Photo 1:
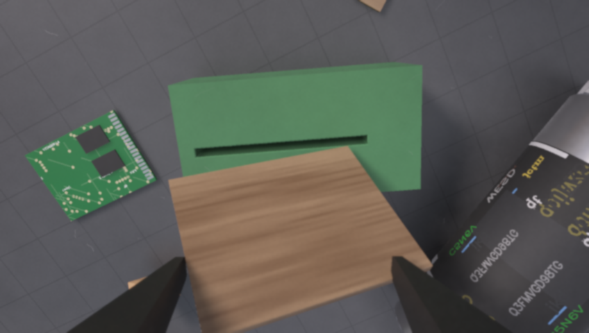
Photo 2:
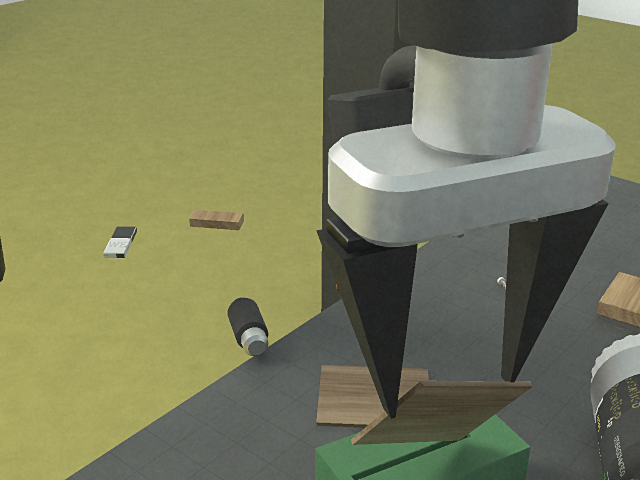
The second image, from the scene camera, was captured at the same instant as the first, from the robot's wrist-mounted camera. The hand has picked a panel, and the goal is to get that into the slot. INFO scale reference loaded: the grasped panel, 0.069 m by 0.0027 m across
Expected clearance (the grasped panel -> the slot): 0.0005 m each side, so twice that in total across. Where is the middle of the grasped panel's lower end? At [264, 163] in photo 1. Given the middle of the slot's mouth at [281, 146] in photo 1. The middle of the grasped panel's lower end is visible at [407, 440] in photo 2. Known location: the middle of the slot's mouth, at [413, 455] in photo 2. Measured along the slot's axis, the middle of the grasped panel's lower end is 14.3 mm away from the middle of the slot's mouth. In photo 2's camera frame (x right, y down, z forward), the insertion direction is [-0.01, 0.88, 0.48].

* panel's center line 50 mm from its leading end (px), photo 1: [318, 278]
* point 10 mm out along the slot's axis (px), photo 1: [280, 152]
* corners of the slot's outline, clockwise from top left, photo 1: [194, 148], [367, 135], [367, 144], [195, 157]
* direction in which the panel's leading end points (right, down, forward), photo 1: [-0.36, -0.67, 0.65]
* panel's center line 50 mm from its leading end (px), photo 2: [469, 391]
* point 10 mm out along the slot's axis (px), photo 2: [414, 439]
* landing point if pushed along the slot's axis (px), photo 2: [405, 462]
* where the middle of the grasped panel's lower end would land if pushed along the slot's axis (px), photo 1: [266, 154]
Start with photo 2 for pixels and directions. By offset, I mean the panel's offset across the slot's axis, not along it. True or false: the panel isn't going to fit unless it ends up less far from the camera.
False
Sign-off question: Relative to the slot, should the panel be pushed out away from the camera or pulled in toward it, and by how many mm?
Out away from the camera, 5.8 mm
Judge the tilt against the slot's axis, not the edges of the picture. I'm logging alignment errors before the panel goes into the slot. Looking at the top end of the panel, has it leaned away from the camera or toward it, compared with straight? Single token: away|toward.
toward
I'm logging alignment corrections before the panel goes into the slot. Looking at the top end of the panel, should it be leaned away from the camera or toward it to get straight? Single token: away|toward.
away
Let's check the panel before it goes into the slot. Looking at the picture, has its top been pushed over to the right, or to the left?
Right
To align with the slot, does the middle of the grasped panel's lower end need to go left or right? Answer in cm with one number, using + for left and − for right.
-0.35
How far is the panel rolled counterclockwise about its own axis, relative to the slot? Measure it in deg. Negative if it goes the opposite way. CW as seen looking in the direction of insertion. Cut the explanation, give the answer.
-5
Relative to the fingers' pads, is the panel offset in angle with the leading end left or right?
left
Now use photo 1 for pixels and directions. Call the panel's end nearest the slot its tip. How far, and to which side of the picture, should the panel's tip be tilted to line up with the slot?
21° to the right
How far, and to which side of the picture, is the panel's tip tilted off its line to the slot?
21° to the left
